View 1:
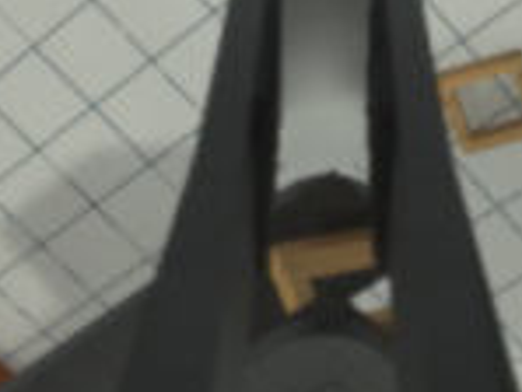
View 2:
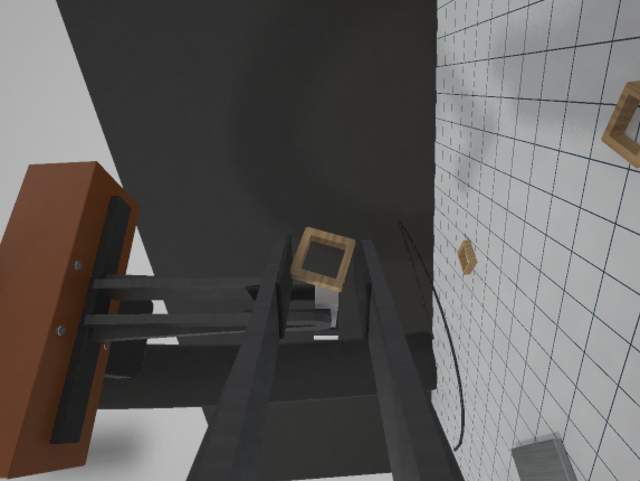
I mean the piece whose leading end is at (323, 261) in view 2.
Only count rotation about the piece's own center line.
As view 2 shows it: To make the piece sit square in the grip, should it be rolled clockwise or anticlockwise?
Anticlockwise

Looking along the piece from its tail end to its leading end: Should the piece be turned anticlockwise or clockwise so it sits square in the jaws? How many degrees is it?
Anticlockwise, 18°

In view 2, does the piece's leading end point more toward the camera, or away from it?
Away

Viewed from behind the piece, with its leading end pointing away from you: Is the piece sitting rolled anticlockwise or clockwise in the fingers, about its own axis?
Clockwise

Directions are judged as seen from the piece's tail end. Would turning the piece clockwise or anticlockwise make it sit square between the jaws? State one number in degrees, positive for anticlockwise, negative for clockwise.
18
